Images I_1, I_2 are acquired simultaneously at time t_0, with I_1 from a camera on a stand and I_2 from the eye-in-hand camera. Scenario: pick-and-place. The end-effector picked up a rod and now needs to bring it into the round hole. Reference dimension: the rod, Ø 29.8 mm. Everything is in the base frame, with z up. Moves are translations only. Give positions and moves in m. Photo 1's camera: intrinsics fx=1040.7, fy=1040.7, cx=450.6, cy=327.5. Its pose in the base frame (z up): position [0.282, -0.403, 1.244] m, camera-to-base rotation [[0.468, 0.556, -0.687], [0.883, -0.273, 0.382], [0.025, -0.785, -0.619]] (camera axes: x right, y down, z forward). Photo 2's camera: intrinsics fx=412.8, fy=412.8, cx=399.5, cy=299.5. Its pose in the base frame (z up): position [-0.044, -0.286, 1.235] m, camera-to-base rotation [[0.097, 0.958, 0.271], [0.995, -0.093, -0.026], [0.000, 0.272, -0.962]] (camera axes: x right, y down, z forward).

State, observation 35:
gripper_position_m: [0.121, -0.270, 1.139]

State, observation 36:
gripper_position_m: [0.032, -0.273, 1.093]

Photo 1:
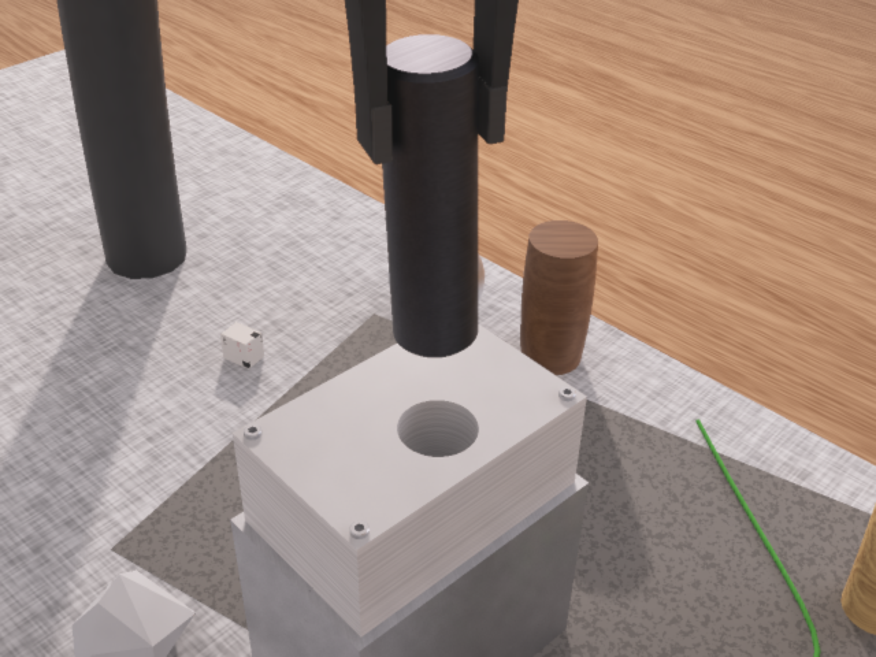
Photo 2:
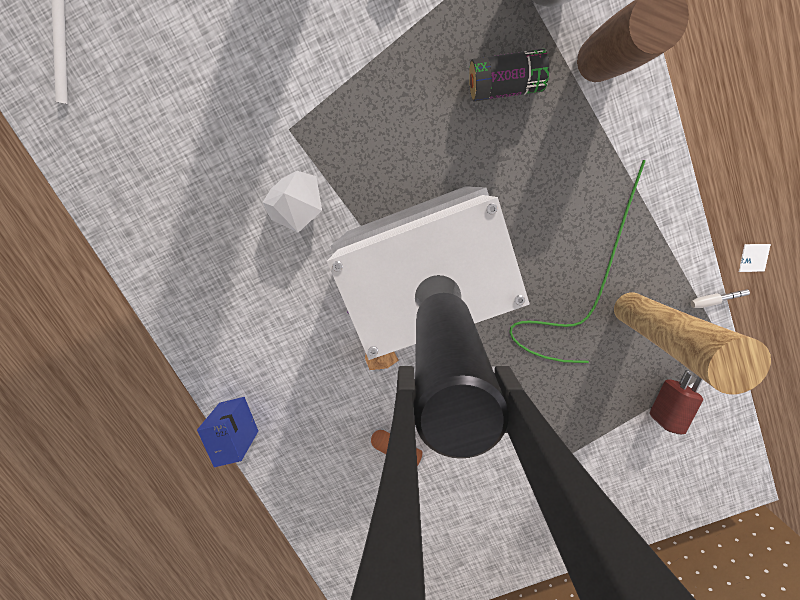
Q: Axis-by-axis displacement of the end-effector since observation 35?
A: [-0.089, -0.003, -0.046]
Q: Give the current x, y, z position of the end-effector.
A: [0.032, -0.273, 1.093]
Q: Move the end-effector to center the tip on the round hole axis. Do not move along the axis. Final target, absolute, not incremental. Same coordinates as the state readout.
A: [0.033, -0.272, 1.093]
